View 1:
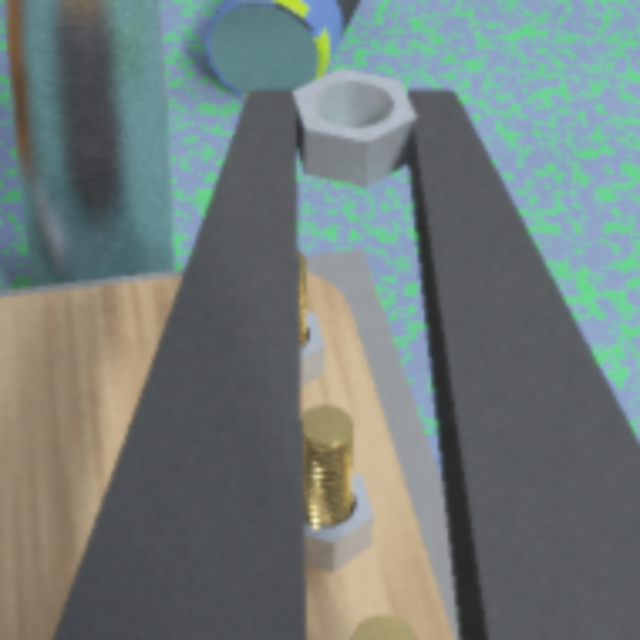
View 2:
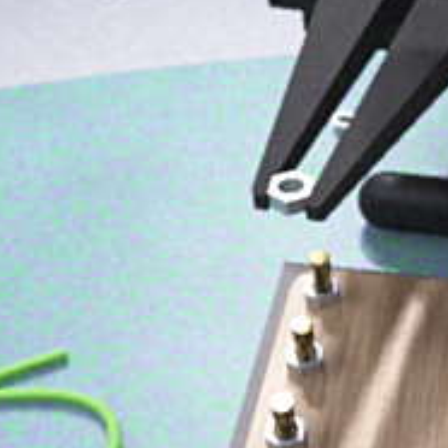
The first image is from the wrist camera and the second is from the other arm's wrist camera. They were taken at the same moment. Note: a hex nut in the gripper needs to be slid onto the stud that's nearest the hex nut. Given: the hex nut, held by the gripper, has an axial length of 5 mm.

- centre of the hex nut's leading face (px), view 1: (352, 151)
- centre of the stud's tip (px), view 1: (326, 424)
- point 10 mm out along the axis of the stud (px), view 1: (327, 354)
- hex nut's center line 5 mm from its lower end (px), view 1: (353, 105)
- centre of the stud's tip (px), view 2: (302, 324)
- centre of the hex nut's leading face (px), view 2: (292, 202)
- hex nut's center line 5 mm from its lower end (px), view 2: (290, 186)
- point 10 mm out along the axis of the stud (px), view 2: (299, 298)
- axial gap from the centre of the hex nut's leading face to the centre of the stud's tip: 38.6 mm
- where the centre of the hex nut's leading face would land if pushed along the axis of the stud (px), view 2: (302, 311)
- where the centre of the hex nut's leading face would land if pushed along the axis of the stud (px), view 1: (342, 456)

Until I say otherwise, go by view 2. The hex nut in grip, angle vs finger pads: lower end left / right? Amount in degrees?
Hard to tell from this view: somewhere between 19° left and 10° right. I'd look again from closer, or from another side.

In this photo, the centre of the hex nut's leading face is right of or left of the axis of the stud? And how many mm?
right, 0.5 mm

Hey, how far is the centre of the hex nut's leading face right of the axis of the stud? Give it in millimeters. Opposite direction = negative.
0.5

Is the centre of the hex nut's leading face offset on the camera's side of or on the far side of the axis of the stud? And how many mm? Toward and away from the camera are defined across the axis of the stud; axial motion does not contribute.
far side, 4.5 mm

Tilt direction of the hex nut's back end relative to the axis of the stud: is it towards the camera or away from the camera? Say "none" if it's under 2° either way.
none

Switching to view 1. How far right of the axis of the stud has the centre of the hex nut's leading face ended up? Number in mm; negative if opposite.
1.7

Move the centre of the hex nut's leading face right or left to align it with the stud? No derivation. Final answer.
left
